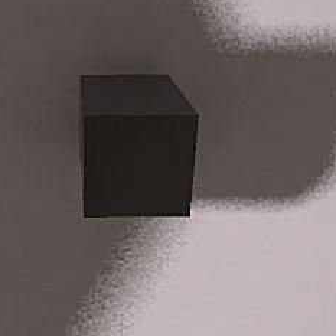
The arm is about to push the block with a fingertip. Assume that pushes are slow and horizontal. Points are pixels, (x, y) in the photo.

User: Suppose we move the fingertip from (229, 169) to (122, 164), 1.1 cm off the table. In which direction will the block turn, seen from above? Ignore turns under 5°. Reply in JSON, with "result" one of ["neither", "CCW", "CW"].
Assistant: {"result": "CW"}

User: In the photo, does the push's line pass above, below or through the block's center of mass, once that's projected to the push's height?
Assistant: Below it

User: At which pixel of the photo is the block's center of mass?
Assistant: (129, 139)
